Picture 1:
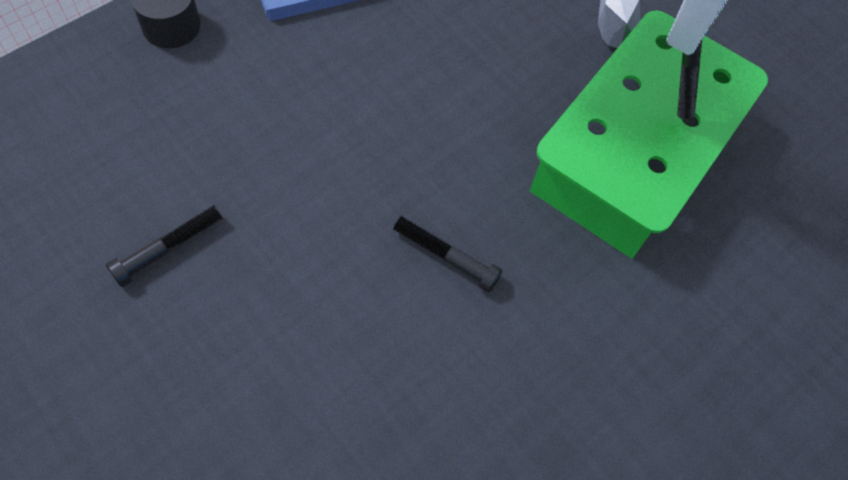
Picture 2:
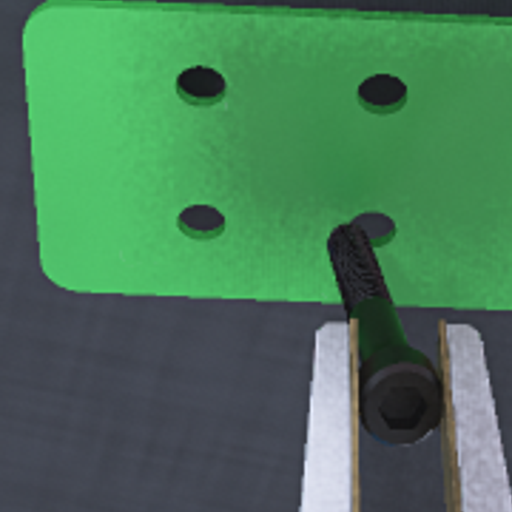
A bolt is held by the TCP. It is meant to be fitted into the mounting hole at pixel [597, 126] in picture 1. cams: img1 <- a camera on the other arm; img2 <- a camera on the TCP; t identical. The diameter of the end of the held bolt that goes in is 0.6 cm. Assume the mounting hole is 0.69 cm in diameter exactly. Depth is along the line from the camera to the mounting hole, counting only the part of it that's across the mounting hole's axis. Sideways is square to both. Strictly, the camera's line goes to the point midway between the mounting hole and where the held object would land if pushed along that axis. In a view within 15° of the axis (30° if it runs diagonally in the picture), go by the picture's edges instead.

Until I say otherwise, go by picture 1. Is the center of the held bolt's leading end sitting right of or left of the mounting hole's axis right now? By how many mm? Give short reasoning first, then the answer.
Tip at (686, 114), mounting hole at (597, 126)
Gap along the axis ≈ 4.5 mm
Pushed straight in, it lands at (681, 122)
Its miss has a component of 71.9 px right
Scale that way ≈ 2.93 px/mm
Offset = 71.9 / 2.93 = 24.5 mm
=> 24.5 mm right
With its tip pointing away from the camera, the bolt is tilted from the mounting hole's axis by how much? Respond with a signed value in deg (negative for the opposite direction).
-10
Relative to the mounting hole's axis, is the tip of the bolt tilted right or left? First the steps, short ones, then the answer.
Tip at (686, 114)
20 mm back along its center line: (690, 65)
If it were straight, that would be at (708, 78)
The difference has a component of 22.0 px left
At about 3.16 px/mm, that's 22.0 / 3.16 = 7.0 mm
Its back end leans asin(7.0 / 20) = 20° that way, so its tip points right
=> right
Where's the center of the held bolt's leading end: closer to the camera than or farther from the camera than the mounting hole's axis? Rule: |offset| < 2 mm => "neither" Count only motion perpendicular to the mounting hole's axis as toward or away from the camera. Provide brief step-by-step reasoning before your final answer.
Picture 1: tip at (686, 114), mounting hole at (597, 126)
Picture 2: tip at (347, 242), mounting hole at (201, 86)
Let g be the gap along the axis, d the offset away from picture 1's camera, and s the offset to the right in picture 1
s ≈ 24.5 mm
In picture 1 it looks 15.3 mm out along the axis: 0.61 g + 0.79 d - 0.06 s = 15.3
In picture 2 it looks 17.8 mm out along the axis: 0.64 g - 0.19 d + 0.75 s = 17.8
Solving: g = 4.4 mm, d = 17.8 mm
=> farther
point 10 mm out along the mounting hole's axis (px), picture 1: (605, 109)
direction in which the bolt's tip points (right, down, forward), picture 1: [0.16, 0.70, 0.70]
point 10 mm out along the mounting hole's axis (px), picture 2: (192, 138)
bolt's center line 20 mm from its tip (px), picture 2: (371, 314)
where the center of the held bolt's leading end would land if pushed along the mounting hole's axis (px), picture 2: (347, 218)
